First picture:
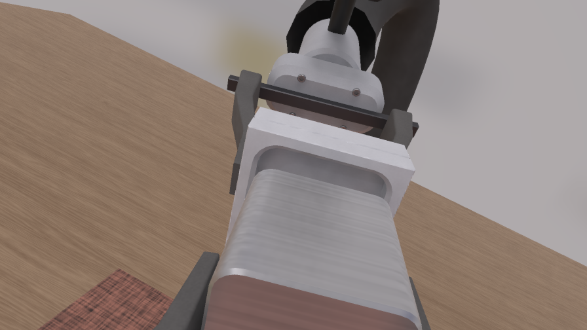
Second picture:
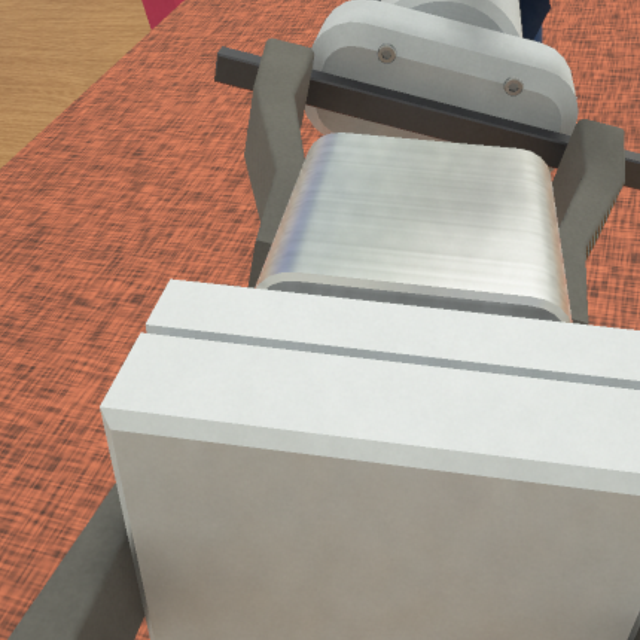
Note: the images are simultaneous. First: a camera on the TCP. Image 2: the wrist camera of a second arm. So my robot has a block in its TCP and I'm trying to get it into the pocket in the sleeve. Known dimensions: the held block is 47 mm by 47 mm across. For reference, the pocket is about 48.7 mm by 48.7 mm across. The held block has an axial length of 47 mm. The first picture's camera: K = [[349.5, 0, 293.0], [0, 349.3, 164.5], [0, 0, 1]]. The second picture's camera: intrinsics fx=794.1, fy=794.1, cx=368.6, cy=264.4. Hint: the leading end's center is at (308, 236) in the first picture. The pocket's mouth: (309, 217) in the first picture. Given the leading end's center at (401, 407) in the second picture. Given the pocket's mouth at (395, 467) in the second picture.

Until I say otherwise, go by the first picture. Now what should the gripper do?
It's lined up and straight, so push it straight in.

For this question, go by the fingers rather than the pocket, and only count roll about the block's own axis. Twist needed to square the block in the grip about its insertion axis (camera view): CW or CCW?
CCW

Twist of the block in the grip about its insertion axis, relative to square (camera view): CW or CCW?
CW

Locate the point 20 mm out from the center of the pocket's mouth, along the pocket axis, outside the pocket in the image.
(306, 251)

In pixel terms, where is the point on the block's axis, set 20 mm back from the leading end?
(304, 278)

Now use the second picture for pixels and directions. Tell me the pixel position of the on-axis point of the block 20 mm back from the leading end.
(410, 326)

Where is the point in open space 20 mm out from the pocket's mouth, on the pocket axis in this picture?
(407, 372)

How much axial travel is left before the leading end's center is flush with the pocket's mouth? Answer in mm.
12 mm

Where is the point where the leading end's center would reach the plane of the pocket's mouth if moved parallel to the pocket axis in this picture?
(394, 467)

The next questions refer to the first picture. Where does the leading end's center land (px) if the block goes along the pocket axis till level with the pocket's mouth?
(310, 217)

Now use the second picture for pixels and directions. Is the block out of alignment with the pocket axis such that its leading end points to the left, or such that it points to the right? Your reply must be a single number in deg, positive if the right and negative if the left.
0
